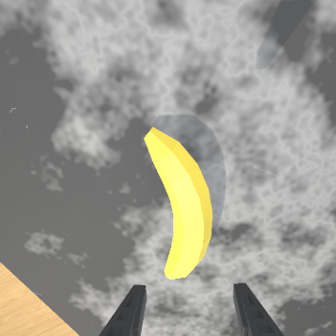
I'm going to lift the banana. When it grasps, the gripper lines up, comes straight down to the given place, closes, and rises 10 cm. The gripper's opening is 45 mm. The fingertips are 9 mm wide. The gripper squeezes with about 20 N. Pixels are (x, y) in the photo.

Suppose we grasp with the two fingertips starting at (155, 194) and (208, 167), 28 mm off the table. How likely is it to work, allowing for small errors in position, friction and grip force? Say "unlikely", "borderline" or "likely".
borderline
